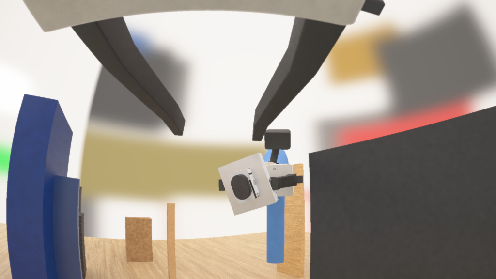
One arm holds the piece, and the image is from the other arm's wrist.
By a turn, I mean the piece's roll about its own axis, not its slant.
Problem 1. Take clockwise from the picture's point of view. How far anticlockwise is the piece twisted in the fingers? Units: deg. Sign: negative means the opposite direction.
+17.8
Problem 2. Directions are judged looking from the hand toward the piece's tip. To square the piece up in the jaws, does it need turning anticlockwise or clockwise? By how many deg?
anticlockwise, 17.8°
